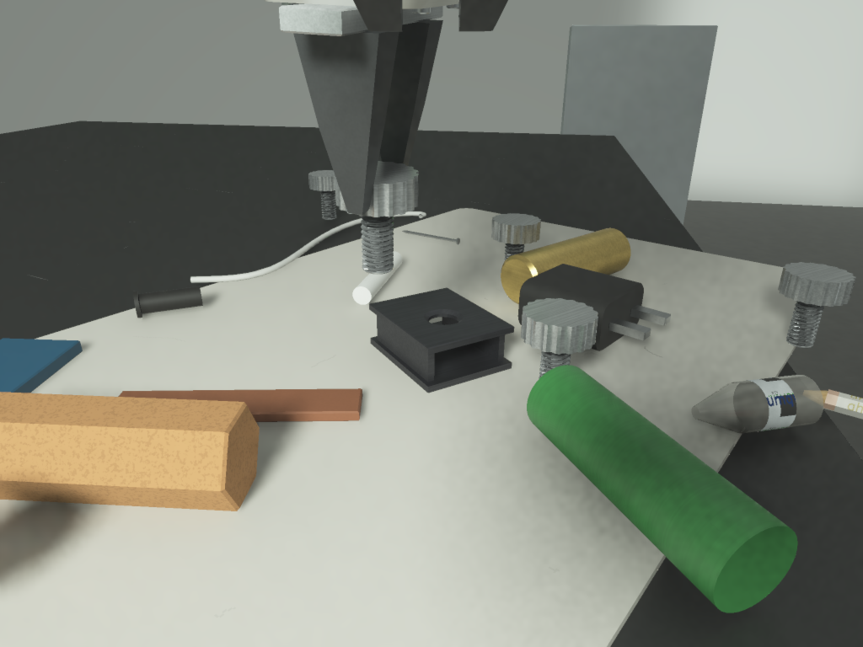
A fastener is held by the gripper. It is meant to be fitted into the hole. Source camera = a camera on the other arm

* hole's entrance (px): [443, 316]
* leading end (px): [377, 268]
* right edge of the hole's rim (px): [459, 316]
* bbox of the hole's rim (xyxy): [428, 310, 459, 323]
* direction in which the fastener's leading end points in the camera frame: [-0.03, 0.87, 0.49]
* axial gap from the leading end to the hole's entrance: 33.4 mm
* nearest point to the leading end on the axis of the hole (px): [444, 243]
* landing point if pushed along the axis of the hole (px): [380, 348]
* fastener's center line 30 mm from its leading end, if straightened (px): [375, 187]

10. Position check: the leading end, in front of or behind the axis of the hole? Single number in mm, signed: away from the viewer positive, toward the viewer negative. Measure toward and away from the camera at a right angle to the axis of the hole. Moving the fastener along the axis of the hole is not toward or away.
-31.4

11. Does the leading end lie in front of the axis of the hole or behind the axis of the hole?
in front

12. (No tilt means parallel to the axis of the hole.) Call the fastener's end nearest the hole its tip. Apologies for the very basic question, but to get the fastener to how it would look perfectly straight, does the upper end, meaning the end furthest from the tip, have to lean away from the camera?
Yes
